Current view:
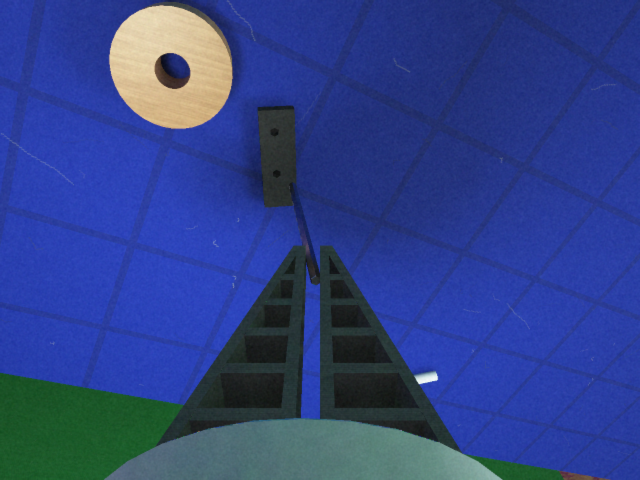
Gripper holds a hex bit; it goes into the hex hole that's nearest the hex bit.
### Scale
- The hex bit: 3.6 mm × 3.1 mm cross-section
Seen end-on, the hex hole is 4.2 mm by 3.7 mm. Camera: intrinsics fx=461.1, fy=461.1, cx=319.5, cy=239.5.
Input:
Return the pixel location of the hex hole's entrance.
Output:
(276, 173)

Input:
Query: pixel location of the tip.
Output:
(292, 185)

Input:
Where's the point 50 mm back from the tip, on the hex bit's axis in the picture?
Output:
(304, 234)

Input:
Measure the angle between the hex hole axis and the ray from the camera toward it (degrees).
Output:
23.3 degrees

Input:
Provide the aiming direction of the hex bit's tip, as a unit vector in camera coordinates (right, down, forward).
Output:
[-0.14, -0.45, 0.88]

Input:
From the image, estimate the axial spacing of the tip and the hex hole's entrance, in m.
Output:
0.0139 m

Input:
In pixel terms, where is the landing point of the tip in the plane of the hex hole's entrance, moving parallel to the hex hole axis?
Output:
(289, 173)

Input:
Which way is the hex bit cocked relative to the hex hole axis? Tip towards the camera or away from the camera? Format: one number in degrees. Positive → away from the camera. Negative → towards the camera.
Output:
+4.2

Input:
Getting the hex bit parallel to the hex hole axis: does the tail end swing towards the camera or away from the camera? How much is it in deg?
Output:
away, 4.2 degrees

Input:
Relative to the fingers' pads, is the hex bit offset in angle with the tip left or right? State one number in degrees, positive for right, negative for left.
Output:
-8.1

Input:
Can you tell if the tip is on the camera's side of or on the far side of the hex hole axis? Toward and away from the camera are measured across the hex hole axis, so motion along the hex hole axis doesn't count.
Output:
far side

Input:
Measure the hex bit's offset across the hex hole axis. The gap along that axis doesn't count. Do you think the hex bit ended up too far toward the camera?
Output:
No

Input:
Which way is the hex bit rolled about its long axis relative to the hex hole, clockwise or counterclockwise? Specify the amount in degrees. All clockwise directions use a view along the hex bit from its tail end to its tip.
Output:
Unclear from this view: somewhere between 9.0 degrees clockwise and 25.0 degrees counterclockwise. A closer look or another angle would help.

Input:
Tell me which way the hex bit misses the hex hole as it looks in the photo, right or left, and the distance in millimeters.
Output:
Right, 5.8 millimeters

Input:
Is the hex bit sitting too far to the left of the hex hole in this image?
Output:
No
